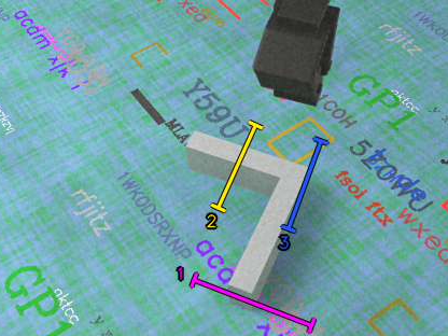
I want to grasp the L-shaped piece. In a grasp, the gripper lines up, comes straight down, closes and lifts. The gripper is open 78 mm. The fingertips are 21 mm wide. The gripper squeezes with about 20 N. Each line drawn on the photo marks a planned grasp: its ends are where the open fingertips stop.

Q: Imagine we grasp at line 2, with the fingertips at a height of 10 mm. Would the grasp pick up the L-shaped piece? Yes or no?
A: Yes
